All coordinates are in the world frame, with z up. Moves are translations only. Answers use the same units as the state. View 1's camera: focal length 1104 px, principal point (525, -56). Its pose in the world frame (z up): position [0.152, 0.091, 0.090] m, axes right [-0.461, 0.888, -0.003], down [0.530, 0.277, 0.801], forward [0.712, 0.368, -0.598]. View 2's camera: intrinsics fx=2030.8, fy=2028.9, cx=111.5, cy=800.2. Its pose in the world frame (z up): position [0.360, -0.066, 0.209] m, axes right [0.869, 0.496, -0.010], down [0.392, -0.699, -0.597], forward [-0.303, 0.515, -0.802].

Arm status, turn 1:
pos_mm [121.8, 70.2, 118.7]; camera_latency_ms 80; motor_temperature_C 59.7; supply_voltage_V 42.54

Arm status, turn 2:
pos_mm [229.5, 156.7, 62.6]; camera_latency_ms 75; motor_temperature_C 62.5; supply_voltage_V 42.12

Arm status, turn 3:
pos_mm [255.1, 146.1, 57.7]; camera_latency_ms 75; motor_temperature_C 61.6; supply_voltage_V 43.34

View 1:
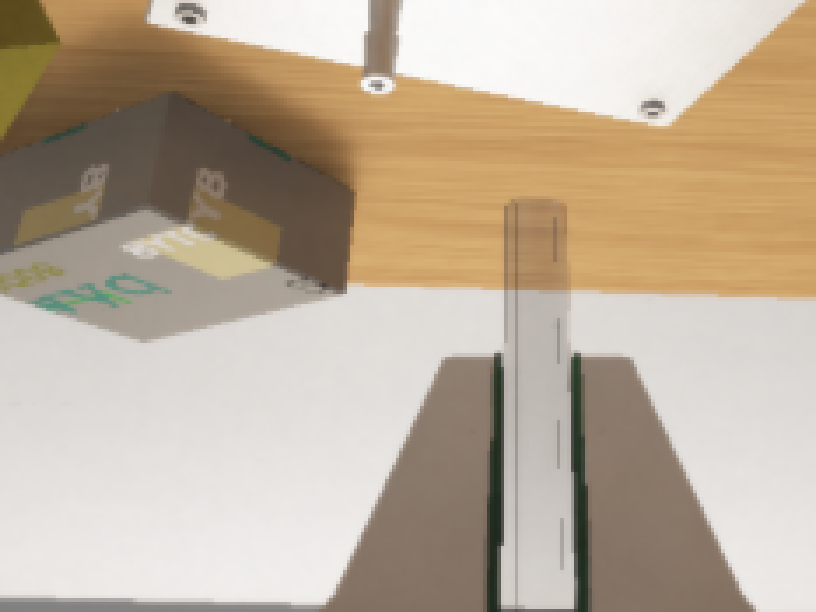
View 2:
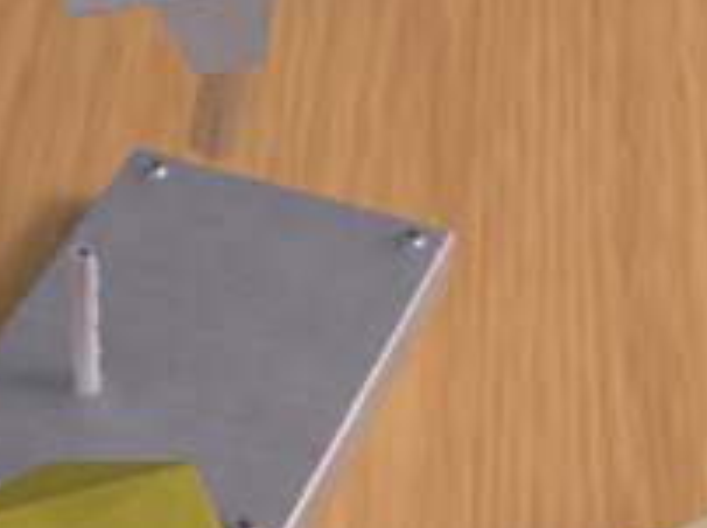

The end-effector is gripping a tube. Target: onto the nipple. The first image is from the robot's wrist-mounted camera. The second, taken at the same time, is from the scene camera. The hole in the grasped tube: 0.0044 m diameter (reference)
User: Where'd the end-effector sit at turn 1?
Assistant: [121.8, 70.2, 118.7]
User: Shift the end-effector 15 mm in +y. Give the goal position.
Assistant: [255.1, 161.1, 57.7]
